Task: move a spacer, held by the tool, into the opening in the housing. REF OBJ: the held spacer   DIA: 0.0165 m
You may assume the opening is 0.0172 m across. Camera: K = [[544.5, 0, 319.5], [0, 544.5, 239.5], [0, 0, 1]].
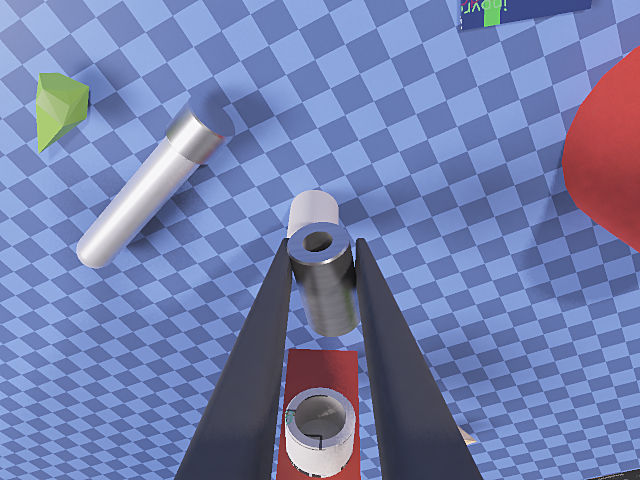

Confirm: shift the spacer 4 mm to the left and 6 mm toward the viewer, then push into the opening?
Not yet. Swing the spacer's back end 10.5 degrees to the right and 3.2 degrees away from the viewer, pivoting on its leading end. Then make that move, and slide it straight in.
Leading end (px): (334, 314)
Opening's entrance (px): (320, 416)
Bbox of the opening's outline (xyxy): [294, 394, 345, 439]
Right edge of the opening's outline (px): (345, 417)
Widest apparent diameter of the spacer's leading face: 56 px
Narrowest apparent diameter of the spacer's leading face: 43 px
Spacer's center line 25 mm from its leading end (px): (320, 252)
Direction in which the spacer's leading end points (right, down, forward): [0.17, 0.74, 0.65]
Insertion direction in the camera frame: [-0.01, 0.78, 0.63]
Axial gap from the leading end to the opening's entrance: 43 mm
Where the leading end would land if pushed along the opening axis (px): (331, 401)
